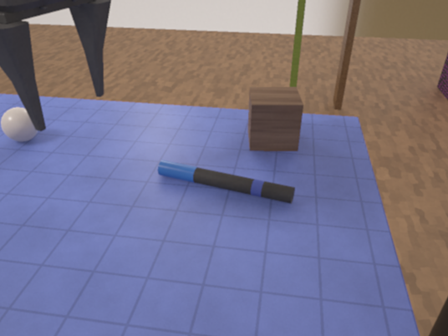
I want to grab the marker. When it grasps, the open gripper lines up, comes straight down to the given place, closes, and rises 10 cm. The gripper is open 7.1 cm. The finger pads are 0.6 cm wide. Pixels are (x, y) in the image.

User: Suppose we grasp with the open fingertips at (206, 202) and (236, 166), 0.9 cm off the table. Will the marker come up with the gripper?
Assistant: Yes
